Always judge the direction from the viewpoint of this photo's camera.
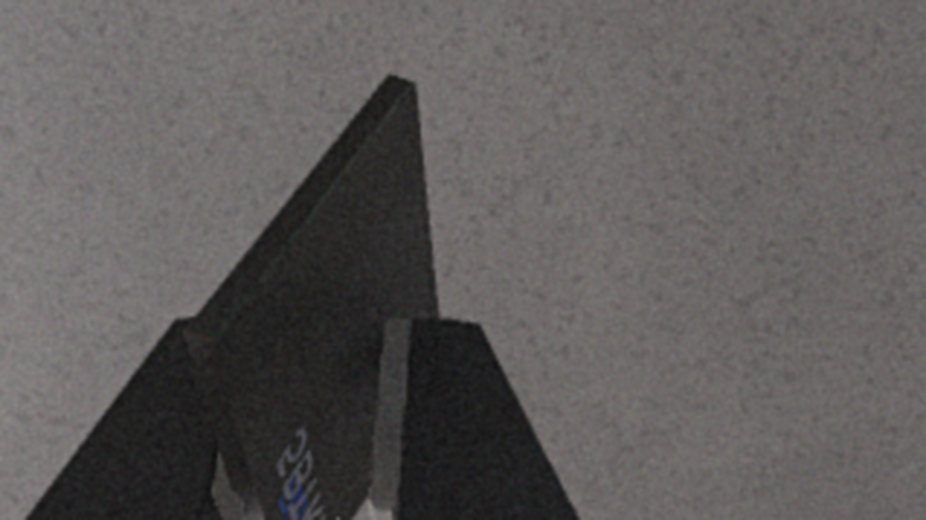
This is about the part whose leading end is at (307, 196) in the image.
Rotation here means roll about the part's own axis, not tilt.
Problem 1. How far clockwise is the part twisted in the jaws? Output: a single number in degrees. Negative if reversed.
25
